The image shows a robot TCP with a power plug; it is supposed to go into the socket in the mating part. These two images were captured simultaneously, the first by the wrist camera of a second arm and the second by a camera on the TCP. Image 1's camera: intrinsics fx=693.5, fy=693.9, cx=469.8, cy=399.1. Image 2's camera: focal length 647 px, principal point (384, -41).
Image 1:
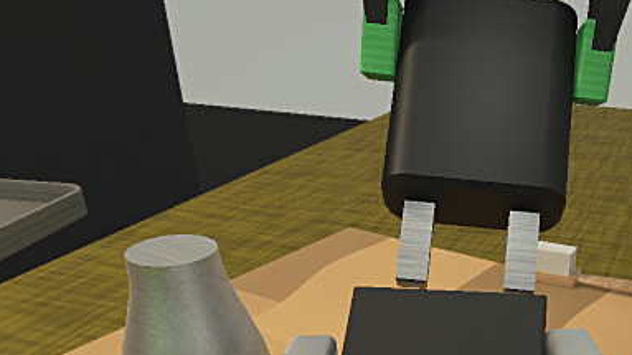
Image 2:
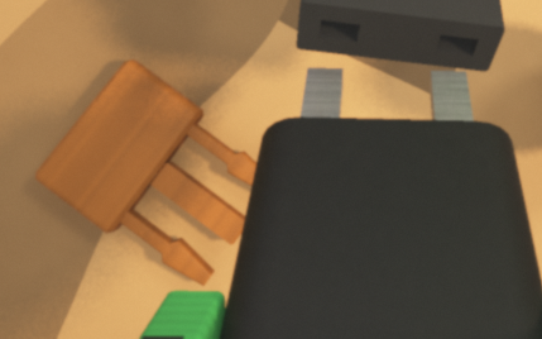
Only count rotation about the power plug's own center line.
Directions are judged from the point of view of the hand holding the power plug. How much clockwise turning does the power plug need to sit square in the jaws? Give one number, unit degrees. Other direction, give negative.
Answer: -2

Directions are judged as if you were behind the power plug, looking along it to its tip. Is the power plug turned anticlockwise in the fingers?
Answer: no

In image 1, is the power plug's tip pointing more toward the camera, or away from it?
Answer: toward

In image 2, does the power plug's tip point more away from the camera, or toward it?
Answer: away
